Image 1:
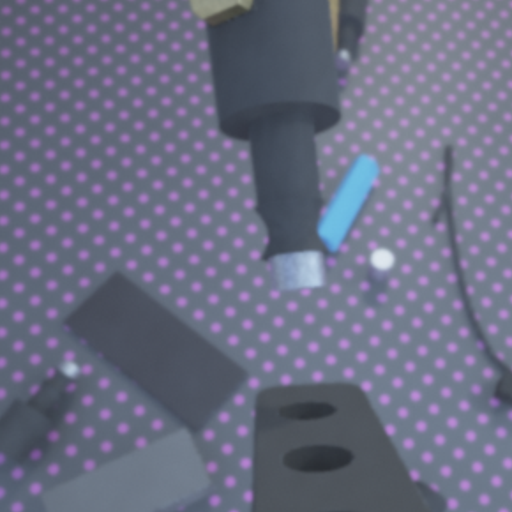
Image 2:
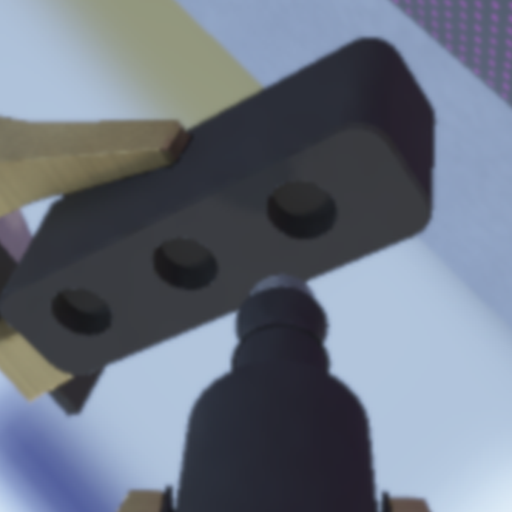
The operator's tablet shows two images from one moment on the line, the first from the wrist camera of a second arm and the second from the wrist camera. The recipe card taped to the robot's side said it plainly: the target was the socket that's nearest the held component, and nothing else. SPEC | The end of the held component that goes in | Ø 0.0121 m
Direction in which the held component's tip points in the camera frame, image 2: [0.01, -0.52, 0.86]
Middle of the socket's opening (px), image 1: [306, 409]
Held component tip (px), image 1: [299, 289]
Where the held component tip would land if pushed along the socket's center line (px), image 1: [304, 409]
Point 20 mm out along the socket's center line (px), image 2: [288, 276]

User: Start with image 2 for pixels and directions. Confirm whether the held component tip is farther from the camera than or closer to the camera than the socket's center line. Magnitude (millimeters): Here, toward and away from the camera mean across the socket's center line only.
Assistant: Closer, 1 mm
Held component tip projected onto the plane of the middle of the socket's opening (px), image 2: [301, 208]
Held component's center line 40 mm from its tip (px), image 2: [278, 457]

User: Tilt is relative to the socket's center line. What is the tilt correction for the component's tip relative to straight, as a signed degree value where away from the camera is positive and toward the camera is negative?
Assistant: -10°

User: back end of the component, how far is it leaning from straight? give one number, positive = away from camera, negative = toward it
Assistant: -10°
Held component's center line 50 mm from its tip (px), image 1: [272, 51]

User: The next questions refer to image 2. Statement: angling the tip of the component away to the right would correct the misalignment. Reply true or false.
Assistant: true

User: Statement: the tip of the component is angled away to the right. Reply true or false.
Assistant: false
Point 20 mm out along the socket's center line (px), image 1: [303, 326]
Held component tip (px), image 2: [282, 303]
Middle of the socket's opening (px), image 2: [301, 211]
